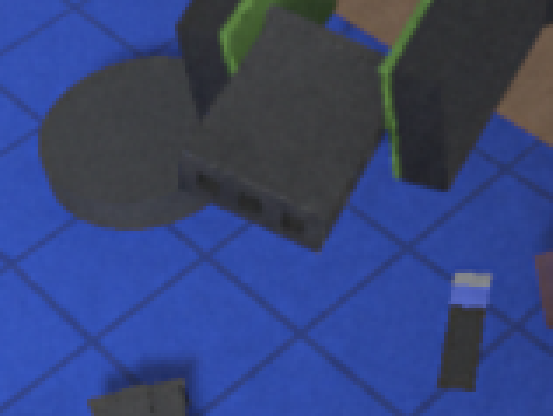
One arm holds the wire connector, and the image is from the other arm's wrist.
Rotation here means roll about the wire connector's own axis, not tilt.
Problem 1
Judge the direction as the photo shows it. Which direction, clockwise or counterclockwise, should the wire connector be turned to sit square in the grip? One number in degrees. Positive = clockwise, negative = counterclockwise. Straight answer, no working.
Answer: -17
